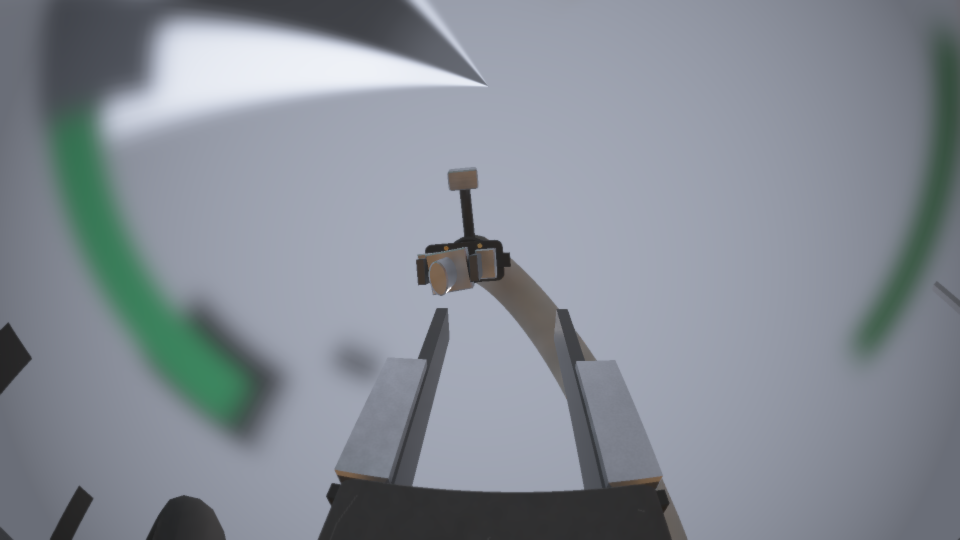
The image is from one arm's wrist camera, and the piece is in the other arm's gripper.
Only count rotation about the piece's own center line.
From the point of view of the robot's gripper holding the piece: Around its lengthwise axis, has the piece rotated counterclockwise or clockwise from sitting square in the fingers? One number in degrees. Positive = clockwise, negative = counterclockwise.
6

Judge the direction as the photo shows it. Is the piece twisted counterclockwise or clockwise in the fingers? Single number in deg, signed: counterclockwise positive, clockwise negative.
6

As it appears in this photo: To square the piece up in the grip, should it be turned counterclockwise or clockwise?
clockwise
